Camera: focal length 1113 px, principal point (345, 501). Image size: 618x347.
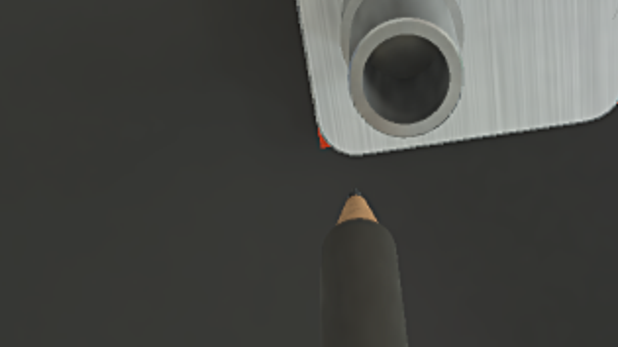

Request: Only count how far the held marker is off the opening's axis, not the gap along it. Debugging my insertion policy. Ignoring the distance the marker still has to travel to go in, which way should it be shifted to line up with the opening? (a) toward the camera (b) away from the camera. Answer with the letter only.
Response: a

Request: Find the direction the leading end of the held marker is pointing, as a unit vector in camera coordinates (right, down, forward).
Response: [-0.01, -0.60, 0.80]

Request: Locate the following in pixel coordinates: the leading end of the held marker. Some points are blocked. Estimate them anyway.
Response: (355, 191)

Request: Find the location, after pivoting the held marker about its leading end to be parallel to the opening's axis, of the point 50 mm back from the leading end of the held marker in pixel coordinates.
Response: (351, 311)

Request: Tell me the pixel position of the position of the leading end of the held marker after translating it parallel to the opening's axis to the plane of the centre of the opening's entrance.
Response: (355, 186)

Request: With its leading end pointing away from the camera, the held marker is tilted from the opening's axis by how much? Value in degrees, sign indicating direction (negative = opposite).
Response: 0

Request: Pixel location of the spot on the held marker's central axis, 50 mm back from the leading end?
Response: (362, 311)

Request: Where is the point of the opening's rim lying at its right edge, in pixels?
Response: (449, 78)

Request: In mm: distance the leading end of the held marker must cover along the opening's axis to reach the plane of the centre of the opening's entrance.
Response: 2.3 mm

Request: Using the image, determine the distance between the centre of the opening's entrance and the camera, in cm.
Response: 21.6 cm

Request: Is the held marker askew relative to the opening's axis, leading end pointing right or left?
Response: Left

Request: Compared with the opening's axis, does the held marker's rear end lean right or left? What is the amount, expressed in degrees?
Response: Right, 2°

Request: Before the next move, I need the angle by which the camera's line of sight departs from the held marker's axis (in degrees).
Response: 21°

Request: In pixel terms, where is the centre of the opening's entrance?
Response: (405, 80)

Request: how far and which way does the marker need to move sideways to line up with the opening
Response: 9.9 mm right

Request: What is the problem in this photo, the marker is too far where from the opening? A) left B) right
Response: A
